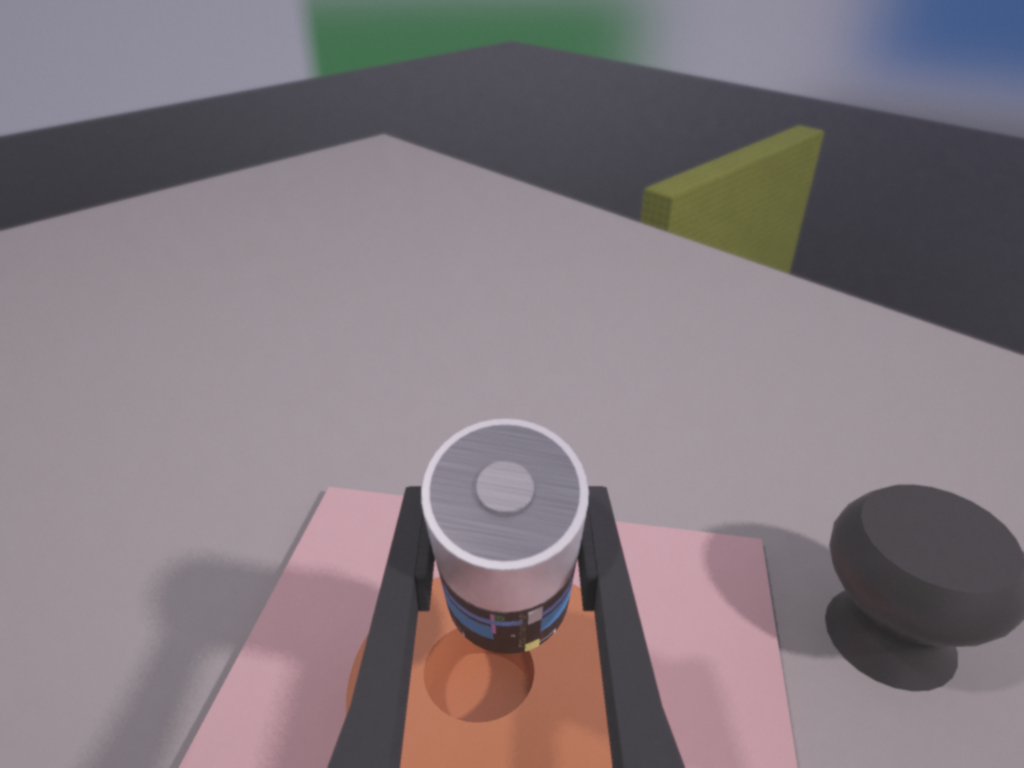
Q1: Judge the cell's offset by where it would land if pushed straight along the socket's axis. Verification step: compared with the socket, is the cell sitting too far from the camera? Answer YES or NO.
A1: NO
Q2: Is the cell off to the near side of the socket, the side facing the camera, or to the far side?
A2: near
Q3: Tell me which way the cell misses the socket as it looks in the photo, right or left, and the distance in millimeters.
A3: Right, 8.5 millimeters
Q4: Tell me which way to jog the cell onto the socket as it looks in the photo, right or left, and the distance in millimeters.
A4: Left, 8.5 millimeters
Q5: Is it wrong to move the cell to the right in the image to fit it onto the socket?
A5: Yes
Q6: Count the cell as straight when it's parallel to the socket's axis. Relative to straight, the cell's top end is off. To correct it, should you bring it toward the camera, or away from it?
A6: away
